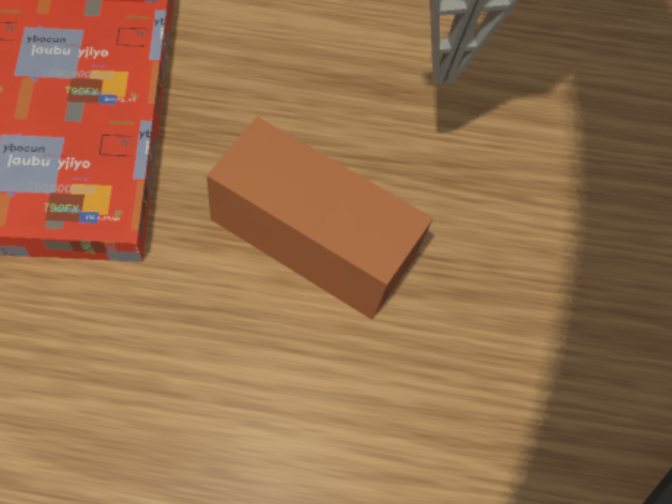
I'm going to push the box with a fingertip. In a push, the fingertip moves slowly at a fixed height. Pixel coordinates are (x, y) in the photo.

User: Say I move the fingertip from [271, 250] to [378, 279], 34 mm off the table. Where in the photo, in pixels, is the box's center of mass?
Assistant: [315, 218]

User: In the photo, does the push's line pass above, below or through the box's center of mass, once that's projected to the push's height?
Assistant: Below it

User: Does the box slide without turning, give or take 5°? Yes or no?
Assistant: No
